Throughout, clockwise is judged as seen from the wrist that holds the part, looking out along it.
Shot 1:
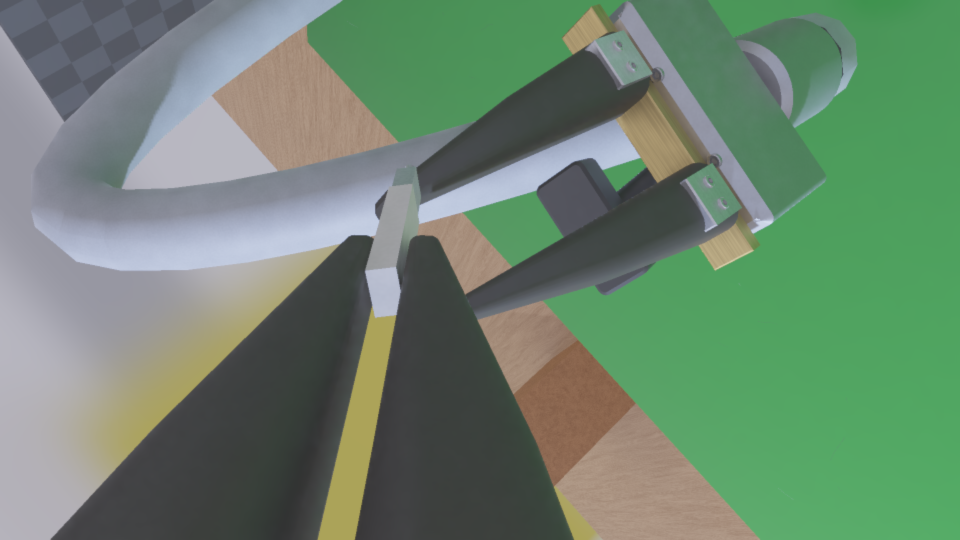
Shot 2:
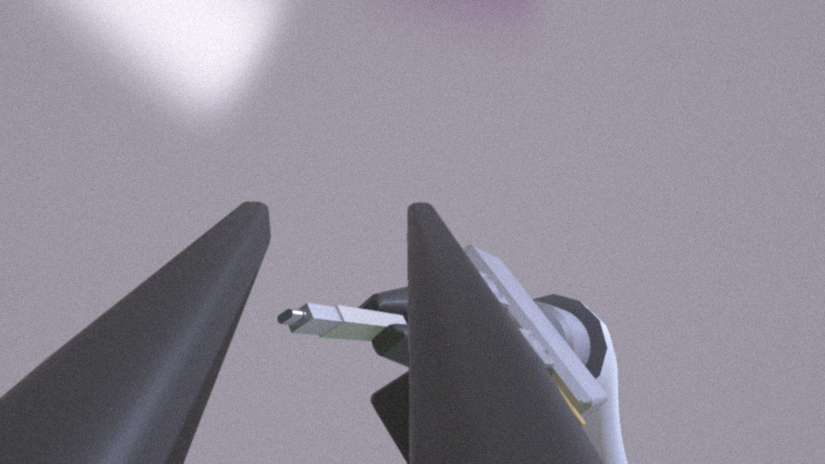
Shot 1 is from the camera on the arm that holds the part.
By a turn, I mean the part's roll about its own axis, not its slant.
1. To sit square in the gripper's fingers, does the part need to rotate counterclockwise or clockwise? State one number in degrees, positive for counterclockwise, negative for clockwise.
-8
